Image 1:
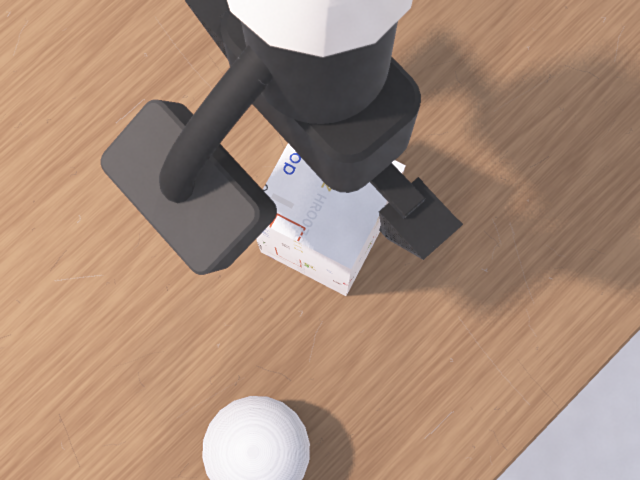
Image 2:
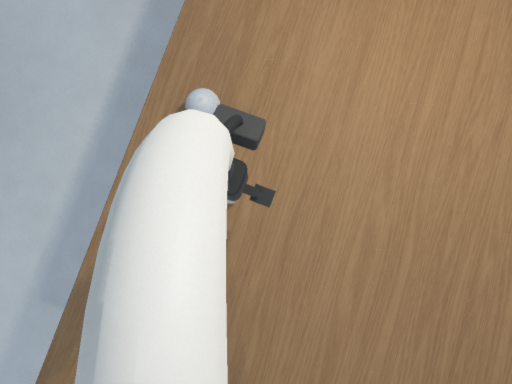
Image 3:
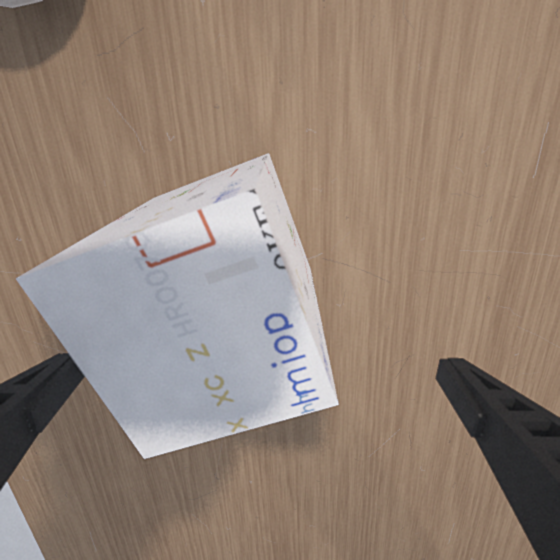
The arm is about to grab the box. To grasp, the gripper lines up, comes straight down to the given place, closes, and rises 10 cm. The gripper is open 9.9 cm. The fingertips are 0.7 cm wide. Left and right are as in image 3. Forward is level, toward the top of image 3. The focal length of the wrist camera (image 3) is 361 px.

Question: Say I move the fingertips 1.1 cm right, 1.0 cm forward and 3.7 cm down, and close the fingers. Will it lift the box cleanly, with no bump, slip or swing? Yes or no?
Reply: No

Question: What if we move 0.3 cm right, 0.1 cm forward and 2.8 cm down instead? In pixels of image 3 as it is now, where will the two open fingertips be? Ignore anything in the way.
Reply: (133, 312) and (413, 315)
